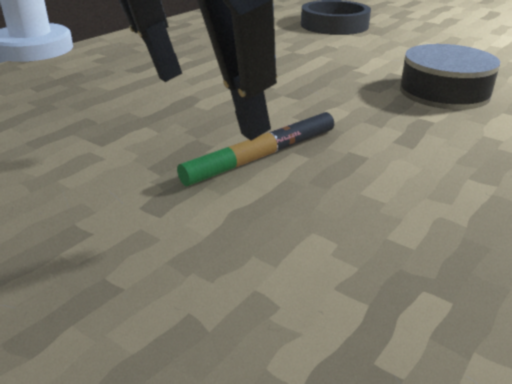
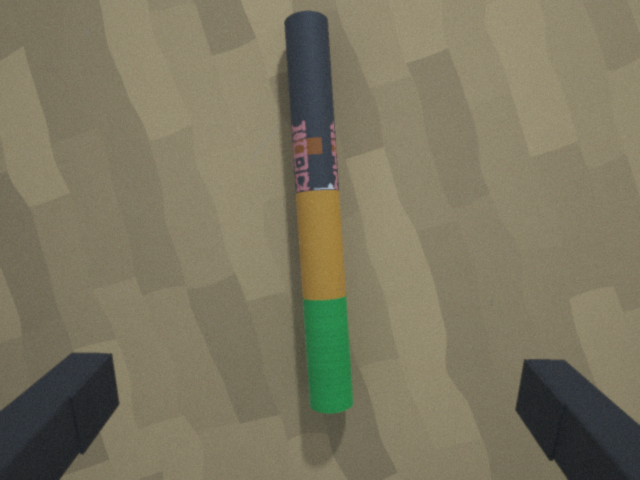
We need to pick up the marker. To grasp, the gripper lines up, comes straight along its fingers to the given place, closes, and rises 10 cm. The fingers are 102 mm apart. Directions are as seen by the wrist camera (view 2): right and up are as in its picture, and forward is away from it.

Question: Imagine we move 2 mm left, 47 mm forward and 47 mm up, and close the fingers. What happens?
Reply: It's held firmly, and lifts cleanly.
